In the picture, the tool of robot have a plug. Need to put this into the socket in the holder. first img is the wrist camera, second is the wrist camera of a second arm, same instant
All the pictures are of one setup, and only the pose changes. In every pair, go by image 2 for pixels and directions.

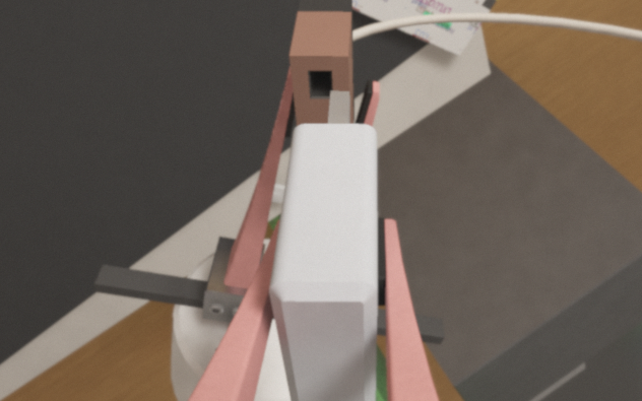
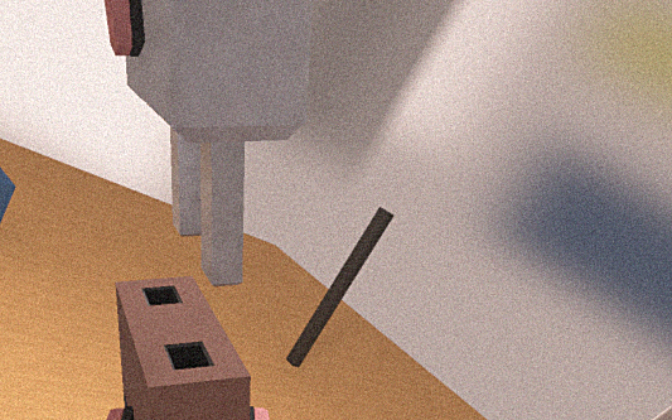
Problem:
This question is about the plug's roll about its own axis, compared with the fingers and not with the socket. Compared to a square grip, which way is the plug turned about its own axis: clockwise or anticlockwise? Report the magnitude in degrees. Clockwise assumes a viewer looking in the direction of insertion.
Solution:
0.0 deg
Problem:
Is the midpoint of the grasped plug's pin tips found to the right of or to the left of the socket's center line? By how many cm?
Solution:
Right, 0.5 cm
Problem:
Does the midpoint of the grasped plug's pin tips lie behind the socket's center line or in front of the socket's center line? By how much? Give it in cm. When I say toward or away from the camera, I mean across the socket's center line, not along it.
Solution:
Behind, 0.3 cm
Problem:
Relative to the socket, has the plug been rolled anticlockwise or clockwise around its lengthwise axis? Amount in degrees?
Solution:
0.0 deg
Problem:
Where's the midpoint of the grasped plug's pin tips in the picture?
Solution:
(203, 253)
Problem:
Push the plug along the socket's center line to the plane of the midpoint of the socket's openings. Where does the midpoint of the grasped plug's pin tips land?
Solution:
(204, 313)
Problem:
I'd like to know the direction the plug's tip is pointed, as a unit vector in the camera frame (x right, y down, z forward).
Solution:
[-0.01, 0.88, 0.47]

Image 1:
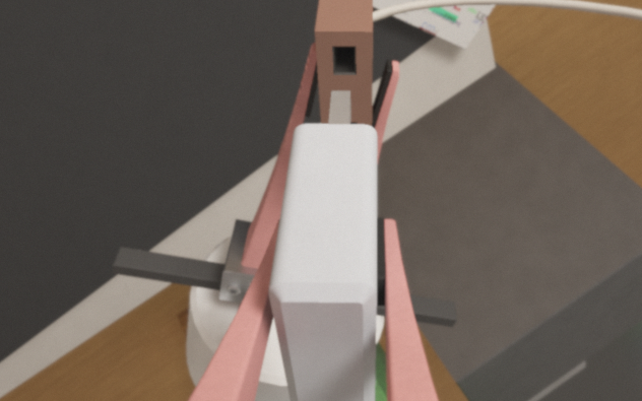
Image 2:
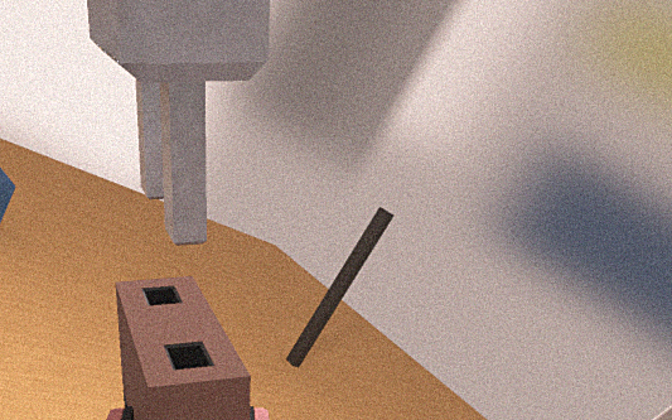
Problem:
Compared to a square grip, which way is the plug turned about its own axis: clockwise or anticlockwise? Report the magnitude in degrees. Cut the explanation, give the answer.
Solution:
0.0 deg
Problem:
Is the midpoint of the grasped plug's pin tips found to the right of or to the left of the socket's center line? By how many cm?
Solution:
0.0 cm
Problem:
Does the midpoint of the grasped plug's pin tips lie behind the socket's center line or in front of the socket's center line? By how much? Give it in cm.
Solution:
0.0 cm
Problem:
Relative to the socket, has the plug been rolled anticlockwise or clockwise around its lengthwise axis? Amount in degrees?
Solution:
0.0 deg
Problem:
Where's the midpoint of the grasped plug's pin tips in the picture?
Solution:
(170, 214)
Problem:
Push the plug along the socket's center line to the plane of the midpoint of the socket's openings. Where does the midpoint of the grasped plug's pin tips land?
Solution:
(173, 322)
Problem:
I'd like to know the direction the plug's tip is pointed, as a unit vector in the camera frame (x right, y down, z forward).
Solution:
[-0.01, 0.88, 0.47]

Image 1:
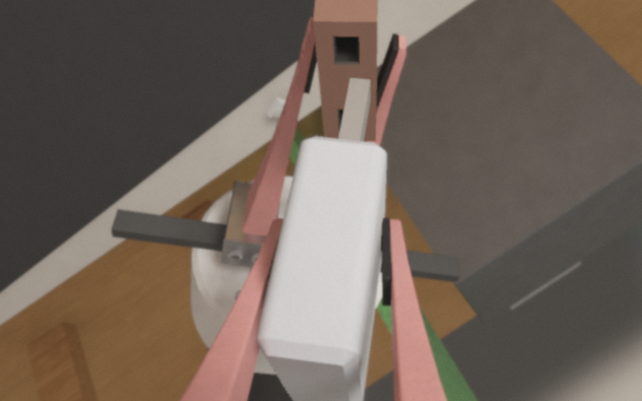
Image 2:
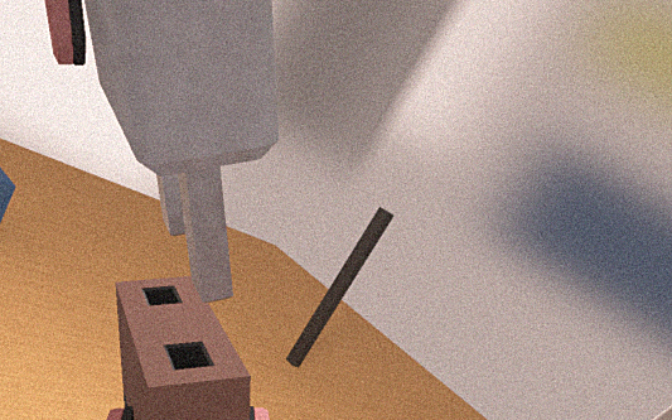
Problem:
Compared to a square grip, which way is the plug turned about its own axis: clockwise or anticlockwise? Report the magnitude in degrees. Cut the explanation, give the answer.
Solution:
Anticlockwise, 0.3 deg
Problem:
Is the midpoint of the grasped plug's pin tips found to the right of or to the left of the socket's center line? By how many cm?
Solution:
Right, 0.3 cm
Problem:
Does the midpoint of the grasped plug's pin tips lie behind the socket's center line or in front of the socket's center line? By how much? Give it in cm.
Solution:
Behind, 0.1 cm
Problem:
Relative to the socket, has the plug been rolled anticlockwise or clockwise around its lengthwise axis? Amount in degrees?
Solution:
0.0 deg
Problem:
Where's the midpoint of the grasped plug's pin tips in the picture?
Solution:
(194, 257)
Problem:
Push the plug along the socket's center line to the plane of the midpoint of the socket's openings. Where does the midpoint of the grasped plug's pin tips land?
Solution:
(196, 320)
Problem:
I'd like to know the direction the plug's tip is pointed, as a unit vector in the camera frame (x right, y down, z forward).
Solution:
[0.09, 0.82, 0.57]

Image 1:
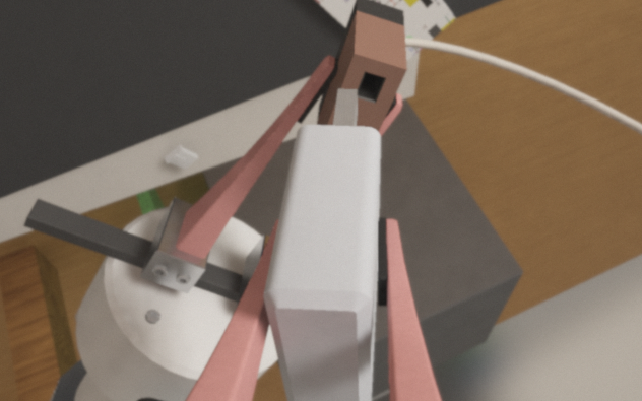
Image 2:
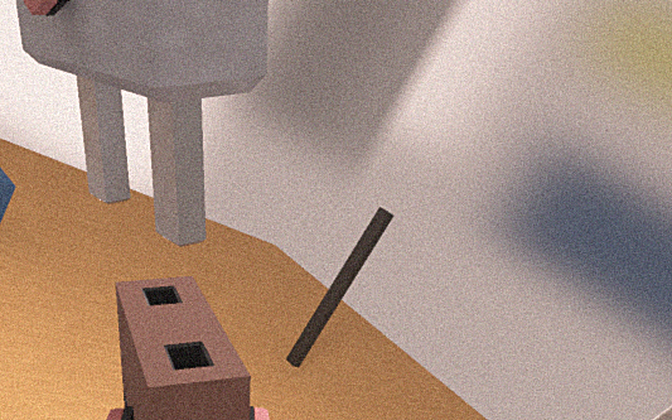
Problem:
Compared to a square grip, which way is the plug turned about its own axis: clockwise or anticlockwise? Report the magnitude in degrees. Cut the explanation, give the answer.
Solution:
0.0 deg
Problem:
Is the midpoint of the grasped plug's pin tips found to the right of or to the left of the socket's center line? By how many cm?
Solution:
Left, 0.4 cm
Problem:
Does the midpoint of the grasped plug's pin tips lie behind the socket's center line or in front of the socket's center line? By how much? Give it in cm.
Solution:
Behind, 0.5 cm
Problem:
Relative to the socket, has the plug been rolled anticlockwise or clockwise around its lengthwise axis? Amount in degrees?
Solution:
Anticlockwise, 18.9 deg
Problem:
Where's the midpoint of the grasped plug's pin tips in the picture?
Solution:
(142, 217)
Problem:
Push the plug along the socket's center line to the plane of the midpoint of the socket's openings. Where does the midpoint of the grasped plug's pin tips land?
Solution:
(147, 309)
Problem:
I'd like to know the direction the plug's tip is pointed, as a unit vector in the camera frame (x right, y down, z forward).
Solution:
[0.01, 0.86, 0.51]

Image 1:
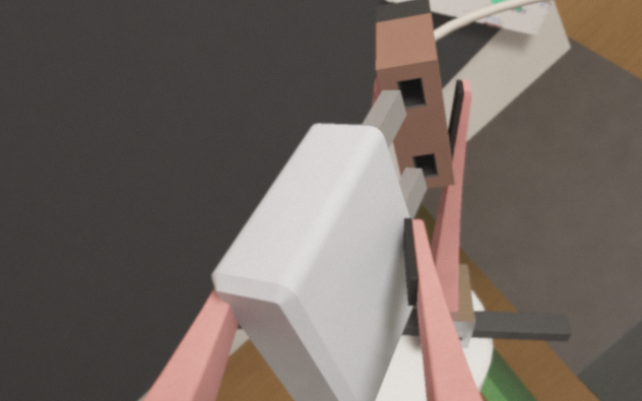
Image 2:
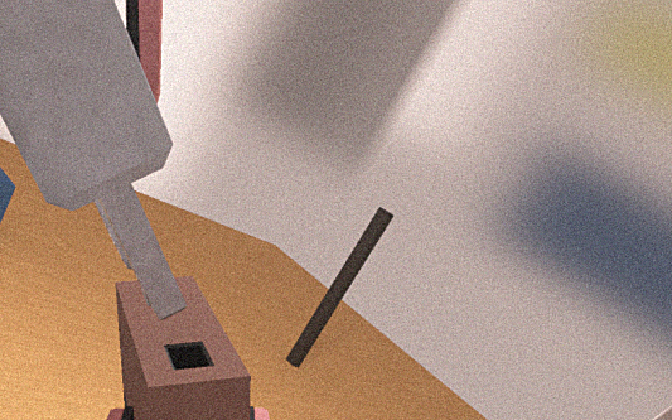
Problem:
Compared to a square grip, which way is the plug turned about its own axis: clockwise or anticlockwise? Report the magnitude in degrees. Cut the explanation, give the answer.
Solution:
Anticlockwise, 16.4 deg
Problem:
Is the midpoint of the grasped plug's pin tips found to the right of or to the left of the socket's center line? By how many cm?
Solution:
Left, 0.3 cm
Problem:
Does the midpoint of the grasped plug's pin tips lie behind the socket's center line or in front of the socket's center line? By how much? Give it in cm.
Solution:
Behind, 0.2 cm
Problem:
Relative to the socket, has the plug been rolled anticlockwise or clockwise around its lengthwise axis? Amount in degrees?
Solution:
Anticlockwise, 3.9 deg
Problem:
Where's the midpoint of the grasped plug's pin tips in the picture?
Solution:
(151, 281)
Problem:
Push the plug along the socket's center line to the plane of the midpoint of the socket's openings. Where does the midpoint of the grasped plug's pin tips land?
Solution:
(153, 317)
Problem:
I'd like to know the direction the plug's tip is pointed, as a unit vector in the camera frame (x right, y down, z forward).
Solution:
[0.35, 0.79, 0.51]
